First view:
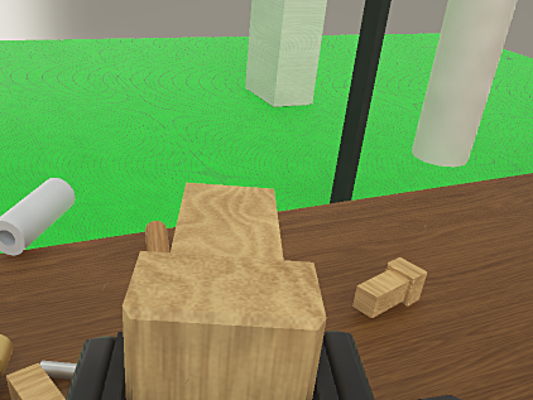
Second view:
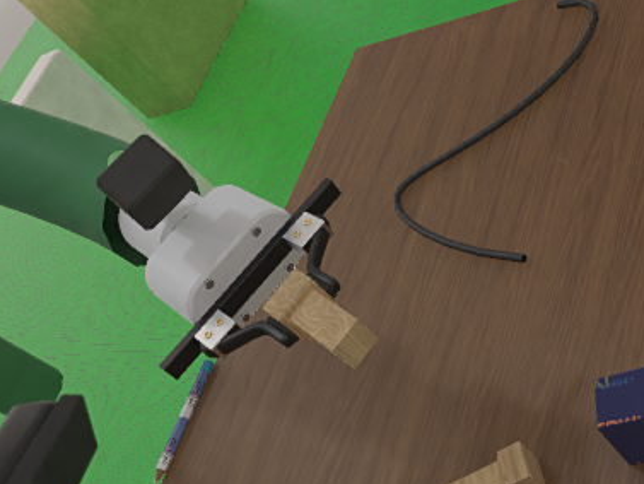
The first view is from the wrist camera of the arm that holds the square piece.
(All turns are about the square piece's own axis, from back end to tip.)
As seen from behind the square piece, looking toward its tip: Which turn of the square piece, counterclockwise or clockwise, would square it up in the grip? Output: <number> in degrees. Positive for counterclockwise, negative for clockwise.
4
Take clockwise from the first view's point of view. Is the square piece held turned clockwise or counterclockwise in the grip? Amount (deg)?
Clockwise, 4°
